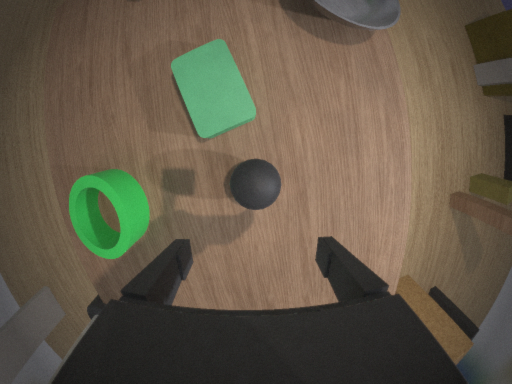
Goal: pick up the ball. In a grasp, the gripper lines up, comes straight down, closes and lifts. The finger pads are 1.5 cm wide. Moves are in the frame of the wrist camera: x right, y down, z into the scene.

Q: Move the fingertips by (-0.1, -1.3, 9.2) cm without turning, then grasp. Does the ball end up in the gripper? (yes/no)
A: no
